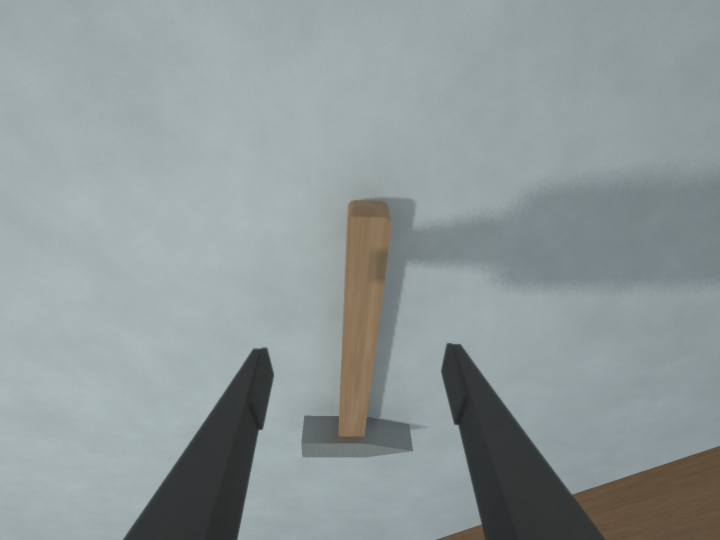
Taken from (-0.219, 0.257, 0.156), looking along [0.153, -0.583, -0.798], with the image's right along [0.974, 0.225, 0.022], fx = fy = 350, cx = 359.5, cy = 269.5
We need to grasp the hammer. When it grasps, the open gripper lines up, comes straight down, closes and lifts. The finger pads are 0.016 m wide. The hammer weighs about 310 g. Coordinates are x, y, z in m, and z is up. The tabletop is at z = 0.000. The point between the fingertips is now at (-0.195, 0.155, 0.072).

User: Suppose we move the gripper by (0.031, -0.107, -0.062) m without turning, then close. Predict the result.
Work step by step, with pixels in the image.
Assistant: Open fingertips: (320, 391) and (410, 389)
Their height above the table: 0.010 m
Way in: clear.
The fingers overlap it by 0.007 m from their tips.
Width at the pads: 0.022 m
Once gripped, the pads press on it head-on.
Weight: about 310 g
Center of mass: (348, 427), 0.048 m horizontally from the middle of where it's gripped
The pads can hold that.
Answer: It's held firmly, and lifts cleanly.

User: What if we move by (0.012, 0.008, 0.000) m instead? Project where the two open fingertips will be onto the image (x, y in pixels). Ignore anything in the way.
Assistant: (307, 351) and (482, 347)
